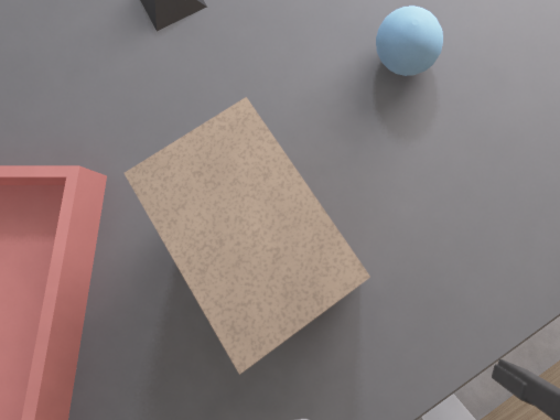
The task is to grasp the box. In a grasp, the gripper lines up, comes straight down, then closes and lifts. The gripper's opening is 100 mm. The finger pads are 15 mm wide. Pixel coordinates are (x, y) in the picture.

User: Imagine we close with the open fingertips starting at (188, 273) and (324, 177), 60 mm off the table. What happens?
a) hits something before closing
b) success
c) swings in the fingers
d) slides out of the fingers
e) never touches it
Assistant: b
